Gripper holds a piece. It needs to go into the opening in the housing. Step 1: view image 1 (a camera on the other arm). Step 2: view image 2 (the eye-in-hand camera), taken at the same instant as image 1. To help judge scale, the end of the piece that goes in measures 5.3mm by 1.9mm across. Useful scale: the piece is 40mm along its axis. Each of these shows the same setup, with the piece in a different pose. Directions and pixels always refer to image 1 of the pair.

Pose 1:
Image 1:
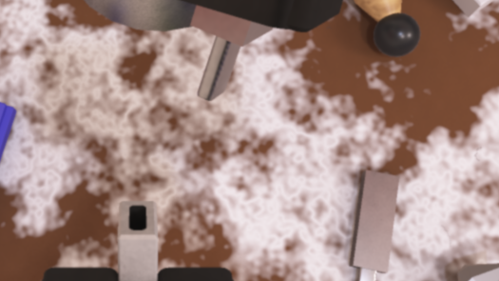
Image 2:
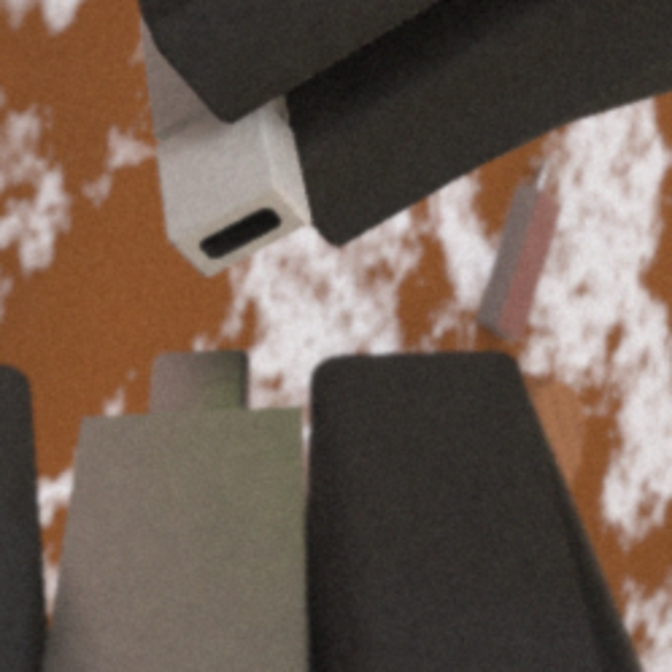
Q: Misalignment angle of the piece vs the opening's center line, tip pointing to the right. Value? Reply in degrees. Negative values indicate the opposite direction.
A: -15

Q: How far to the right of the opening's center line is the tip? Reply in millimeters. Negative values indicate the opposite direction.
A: 8

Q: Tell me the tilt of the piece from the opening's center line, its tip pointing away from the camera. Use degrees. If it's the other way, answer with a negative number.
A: -1

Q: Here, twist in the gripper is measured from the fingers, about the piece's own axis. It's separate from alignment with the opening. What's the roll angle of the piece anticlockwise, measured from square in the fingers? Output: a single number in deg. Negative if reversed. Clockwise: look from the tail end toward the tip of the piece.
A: 4
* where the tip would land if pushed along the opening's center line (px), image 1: (204, 218)
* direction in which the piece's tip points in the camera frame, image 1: [-0.26, 0.87, 0.41]

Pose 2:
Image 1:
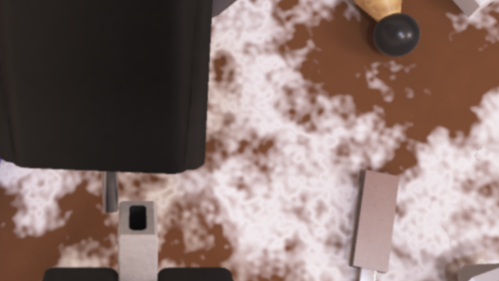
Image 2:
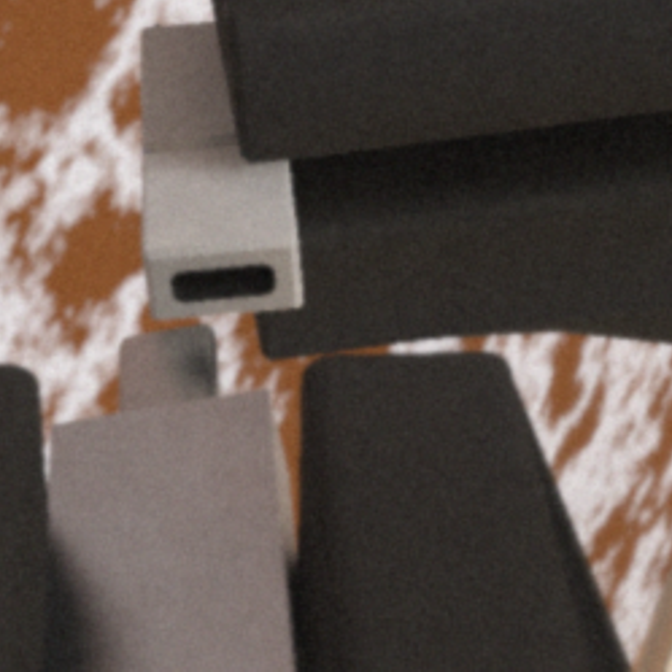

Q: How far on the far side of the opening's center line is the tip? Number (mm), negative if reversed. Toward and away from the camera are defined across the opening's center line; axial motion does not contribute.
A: 3

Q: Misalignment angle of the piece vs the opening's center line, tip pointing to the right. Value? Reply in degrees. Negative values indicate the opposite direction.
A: 0

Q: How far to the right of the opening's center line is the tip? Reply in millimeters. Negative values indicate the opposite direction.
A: -4

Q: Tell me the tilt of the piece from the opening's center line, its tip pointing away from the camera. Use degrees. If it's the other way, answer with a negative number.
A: 0

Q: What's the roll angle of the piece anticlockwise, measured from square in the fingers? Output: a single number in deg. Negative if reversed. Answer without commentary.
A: 10
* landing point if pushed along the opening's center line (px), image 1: (110, 202)
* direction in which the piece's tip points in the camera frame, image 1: [0.00, 0.91, 0.42]

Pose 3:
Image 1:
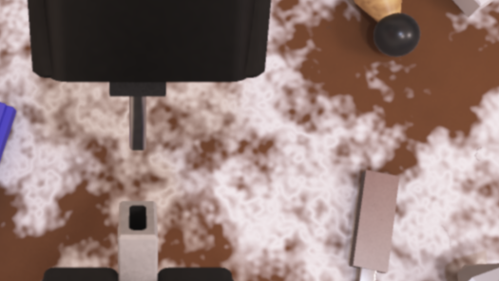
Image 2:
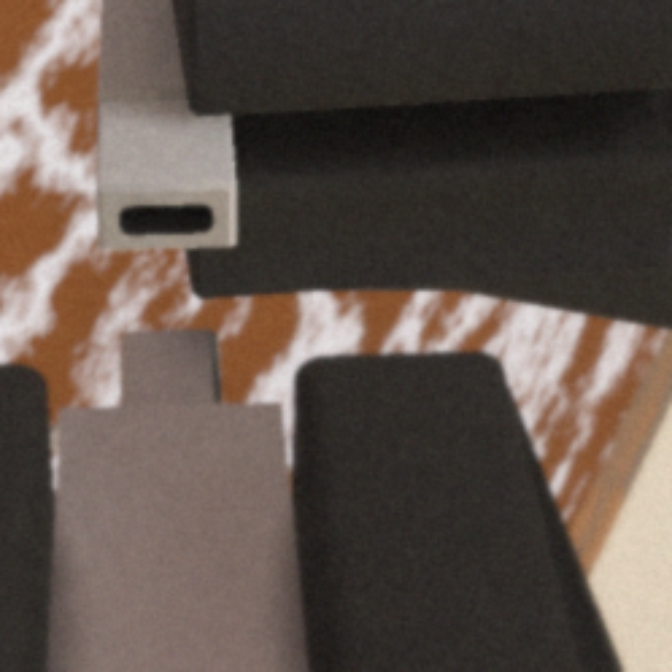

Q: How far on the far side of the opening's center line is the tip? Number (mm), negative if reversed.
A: 0

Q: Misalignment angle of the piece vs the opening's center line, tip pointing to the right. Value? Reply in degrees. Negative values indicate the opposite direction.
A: 0

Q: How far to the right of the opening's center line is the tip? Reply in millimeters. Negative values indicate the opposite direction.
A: 0

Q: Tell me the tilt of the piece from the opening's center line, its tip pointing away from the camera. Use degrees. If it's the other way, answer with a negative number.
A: 0

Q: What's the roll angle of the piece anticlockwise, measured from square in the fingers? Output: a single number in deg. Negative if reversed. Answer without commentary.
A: 0
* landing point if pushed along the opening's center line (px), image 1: (137, 217)
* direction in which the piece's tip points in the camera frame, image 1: [0.00, 0.91, 0.42]
